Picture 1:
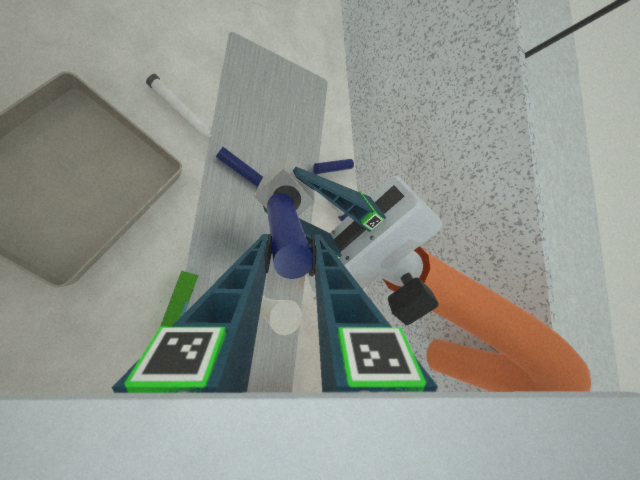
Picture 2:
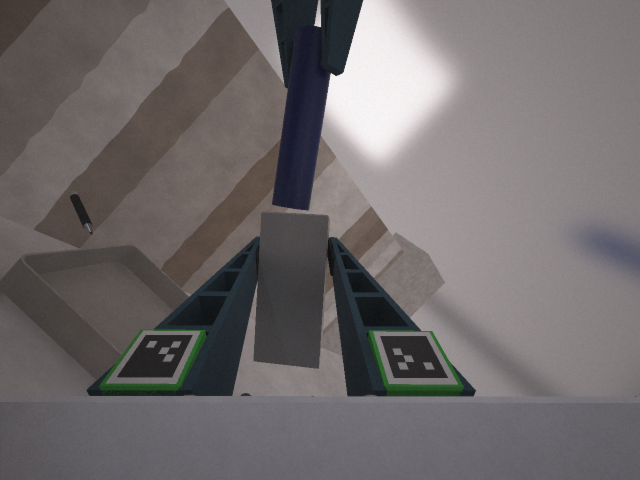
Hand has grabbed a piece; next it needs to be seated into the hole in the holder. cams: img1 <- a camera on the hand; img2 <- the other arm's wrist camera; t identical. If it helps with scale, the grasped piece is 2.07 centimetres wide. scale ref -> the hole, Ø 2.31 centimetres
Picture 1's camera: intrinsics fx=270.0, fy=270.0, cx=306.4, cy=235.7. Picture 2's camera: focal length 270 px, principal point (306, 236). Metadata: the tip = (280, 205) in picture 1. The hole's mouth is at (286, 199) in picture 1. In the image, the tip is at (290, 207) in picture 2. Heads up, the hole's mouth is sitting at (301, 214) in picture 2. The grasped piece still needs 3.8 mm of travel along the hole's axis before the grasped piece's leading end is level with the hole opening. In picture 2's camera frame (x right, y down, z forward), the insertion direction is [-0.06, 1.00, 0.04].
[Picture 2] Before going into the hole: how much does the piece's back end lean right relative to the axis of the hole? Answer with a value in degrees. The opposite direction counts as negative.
5
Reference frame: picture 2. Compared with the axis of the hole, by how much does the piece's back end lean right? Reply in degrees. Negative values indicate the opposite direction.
5
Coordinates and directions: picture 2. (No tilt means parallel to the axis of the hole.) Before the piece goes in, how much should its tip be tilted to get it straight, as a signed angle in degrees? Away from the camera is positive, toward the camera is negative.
-7°
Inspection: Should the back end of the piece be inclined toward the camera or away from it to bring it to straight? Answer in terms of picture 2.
The back end should be inclined 7° away from the camera.
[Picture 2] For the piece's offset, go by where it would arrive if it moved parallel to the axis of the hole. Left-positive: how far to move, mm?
-6.2 mm
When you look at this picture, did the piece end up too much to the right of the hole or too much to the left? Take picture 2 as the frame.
left
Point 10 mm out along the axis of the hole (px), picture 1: (286, 203)
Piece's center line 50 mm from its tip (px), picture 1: (286, 232)
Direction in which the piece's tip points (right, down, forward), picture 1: [-0.17, -0.44, 0.88]
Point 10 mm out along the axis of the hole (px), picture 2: (302, 196)
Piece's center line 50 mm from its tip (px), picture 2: (304, 112)
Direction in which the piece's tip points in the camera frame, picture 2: [-0.16, 0.98, 0.15]
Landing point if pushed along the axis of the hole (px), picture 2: (290, 214)
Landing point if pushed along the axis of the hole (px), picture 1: (280, 204)
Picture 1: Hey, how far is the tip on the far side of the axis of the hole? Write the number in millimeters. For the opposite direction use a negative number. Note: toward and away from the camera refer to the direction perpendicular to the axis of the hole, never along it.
4.8
